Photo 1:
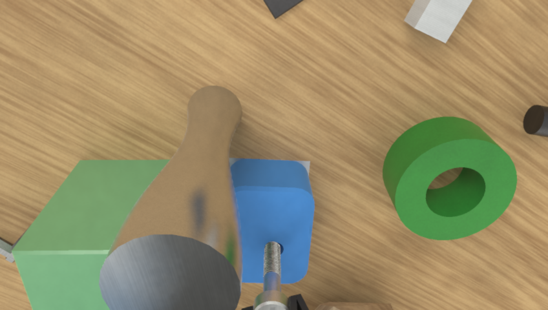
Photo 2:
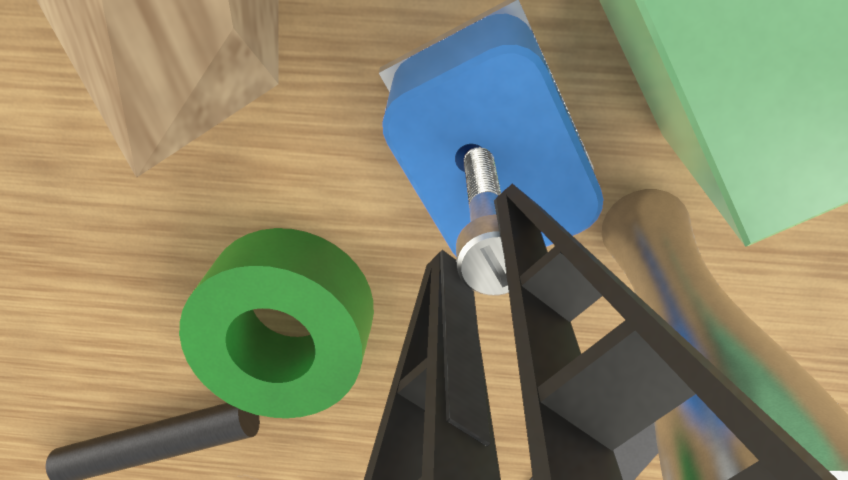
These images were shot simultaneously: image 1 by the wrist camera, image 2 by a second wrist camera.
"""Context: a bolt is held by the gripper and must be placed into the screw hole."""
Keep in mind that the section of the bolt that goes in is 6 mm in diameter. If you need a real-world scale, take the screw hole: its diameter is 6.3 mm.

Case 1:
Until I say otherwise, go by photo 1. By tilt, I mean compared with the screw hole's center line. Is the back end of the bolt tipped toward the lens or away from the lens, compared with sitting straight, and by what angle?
Toward the lens, 2°
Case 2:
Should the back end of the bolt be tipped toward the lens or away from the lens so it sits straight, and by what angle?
Away from the lens, 2°
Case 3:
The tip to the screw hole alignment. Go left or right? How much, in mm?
1.1 mm right
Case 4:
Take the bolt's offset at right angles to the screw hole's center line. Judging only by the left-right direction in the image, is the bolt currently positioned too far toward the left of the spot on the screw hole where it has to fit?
Yes
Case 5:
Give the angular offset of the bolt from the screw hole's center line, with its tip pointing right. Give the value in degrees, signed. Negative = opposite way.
+2
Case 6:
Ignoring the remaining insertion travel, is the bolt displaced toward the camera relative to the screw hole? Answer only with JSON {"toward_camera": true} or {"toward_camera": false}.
{"toward_camera": true}
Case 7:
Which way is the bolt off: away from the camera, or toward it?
toward
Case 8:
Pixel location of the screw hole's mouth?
(275, 249)
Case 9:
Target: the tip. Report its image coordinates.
(272, 247)
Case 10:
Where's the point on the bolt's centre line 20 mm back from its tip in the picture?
(272, 282)
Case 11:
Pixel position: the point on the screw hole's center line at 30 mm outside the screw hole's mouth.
(278, 306)
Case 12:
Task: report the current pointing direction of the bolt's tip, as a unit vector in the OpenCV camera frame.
[0.00, -0.38, 0.93]
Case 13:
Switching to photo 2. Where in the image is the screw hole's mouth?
(471, 158)
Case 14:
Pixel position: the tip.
(478, 160)
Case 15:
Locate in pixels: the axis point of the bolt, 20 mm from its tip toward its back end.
(487, 211)
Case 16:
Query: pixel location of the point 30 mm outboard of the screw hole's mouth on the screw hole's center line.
(475, 239)
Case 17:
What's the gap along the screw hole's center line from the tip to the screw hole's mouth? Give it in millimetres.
0.3 mm
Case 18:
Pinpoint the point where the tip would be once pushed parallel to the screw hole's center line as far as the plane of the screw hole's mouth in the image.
(478, 160)
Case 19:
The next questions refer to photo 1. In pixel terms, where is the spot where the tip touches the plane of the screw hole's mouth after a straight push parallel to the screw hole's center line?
(272, 247)
